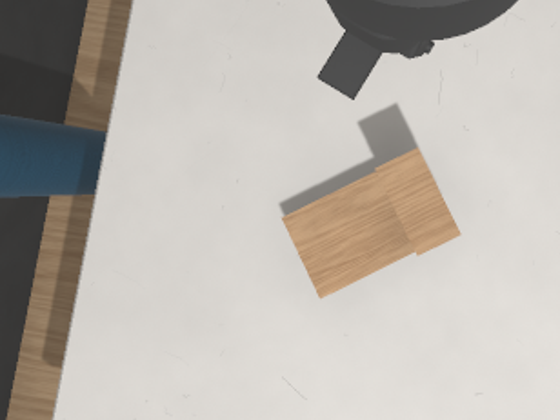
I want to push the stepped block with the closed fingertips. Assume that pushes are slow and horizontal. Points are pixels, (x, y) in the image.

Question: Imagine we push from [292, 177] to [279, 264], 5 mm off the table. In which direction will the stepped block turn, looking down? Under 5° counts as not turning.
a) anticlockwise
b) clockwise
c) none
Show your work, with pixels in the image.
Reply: In the image, it goes mostly down.
The center of mass is at [390, 214].
The push's line passes left of the center of mass.
Pushing down, left of the center of mass, turns it counterclockwise.
Answer: a
